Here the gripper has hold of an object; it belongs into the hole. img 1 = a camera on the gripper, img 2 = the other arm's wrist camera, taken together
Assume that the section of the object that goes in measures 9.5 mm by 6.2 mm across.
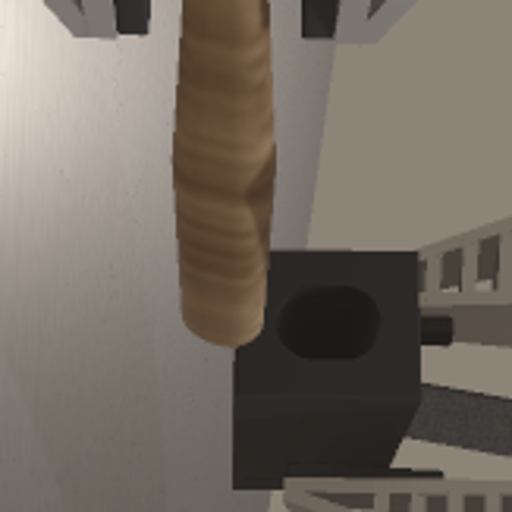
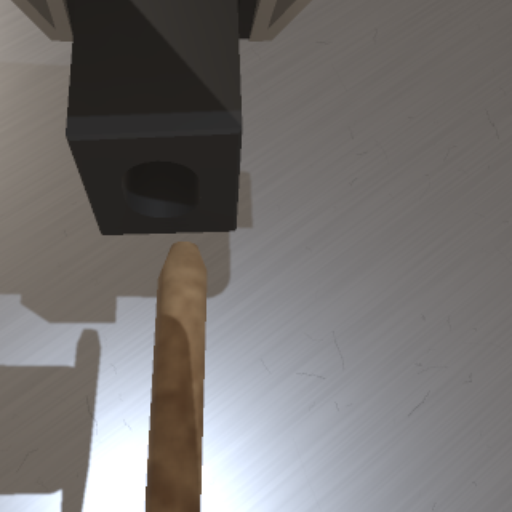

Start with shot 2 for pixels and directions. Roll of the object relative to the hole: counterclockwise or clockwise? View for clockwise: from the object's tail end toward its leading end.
Clockwise
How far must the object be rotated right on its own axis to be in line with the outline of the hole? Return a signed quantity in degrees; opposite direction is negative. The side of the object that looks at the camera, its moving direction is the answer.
-14.6
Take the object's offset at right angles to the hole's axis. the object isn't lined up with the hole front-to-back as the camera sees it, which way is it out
back, away from the camera
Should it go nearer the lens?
Yes
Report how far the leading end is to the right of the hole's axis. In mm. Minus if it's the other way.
2.9
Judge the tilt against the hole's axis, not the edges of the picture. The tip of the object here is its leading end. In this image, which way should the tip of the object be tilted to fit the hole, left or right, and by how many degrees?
Left, 2.2 degrees
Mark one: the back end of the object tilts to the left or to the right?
left
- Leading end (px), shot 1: (222, 331)
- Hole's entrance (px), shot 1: (328, 322)
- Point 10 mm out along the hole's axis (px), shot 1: (336, 287)
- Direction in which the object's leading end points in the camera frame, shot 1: [-0.03, 0.22, 0.97]
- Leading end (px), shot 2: (183, 250)
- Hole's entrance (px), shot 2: (161, 191)
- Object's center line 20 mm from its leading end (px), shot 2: (177, 389)
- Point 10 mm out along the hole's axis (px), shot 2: (160, 265)
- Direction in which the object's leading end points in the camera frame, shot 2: [0.05, -0.94, 0.34]
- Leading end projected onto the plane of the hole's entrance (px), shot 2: (183, 239)
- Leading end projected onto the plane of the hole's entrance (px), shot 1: (222, 336)
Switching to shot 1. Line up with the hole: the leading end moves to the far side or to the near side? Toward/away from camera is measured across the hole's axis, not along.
Far side
